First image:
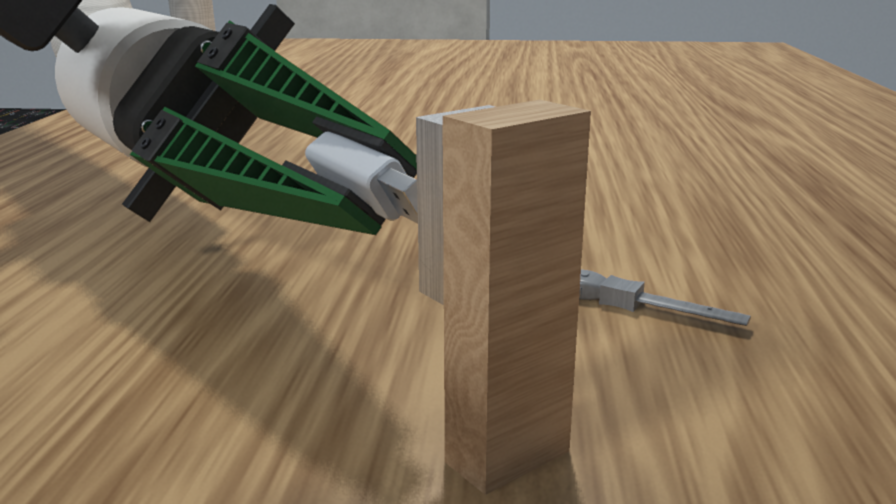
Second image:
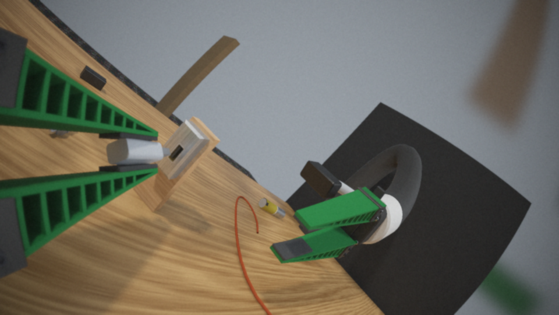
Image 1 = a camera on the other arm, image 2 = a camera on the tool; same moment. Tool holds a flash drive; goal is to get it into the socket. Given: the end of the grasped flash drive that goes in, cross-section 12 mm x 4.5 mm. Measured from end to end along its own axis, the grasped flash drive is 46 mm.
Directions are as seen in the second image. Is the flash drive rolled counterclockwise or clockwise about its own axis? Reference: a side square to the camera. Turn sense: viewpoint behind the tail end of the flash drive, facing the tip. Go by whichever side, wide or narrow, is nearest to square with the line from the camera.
Counterclockwise
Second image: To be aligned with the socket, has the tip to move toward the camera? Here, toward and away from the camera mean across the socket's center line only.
Yes
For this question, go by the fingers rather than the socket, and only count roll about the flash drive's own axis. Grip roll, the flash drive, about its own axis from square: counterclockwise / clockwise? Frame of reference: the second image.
Counterclockwise
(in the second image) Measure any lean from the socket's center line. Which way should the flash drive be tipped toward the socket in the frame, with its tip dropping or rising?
rising
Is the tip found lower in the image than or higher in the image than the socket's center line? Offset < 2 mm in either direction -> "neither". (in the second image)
neither
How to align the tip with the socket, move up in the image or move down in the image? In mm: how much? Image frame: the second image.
0.5 mm up
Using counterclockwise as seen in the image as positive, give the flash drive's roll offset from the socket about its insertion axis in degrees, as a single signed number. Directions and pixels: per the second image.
-31
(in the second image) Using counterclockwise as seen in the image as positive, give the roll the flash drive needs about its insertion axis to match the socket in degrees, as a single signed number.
31
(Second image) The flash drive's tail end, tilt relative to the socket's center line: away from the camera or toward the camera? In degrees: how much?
1° away
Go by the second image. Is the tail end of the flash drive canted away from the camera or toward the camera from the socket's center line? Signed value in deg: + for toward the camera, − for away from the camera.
-1
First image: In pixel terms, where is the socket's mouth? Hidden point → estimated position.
(442, 205)
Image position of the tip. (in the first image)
(421, 204)
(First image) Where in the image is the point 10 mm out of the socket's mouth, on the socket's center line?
(415, 194)
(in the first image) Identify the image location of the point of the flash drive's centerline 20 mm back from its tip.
(377, 182)
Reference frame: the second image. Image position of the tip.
(162, 154)
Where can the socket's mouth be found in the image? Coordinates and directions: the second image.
(175, 153)
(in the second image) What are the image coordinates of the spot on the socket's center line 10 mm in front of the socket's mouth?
(169, 153)
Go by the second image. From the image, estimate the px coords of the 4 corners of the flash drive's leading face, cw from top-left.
(154, 153), (169, 148), (170, 155), (155, 159)
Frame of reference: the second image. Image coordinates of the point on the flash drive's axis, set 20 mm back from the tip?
(145, 153)
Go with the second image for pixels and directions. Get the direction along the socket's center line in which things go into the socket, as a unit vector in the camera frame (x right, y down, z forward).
[0.00, -0.01, 1.00]
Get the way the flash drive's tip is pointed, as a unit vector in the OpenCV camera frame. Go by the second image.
[0.01, 0.02, 1.00]
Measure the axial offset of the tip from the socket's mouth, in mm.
11.8
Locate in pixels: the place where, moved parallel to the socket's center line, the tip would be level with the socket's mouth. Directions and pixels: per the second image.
(170, 153)
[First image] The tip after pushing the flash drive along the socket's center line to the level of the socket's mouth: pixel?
(451, 217)
